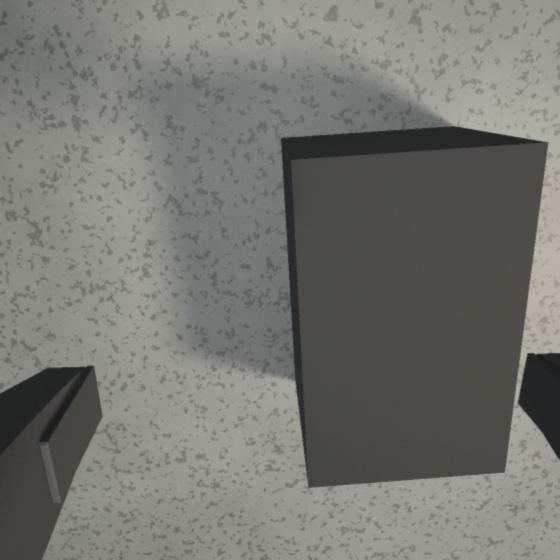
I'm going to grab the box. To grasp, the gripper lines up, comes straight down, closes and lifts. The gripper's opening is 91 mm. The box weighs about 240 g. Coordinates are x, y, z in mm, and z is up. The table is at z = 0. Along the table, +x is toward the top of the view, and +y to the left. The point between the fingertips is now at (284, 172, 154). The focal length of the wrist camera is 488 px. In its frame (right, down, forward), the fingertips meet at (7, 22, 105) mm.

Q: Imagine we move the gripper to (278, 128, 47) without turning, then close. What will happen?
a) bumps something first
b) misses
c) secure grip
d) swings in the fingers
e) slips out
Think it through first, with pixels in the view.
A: Open fingertips: (283, 256) and (495, 251)
Their height above the table: 47 mm
Way in: clear.
The fingers overlap it by 36 mm from their tips.
Width at the pads: 84 mm
Once gripped, the pads press on it head-on.
Weight: about 240 g
Center of mass: (386, 295), 21 mm horizontally from the middle of where it's gripped
The pads can hold that.
Answer: c
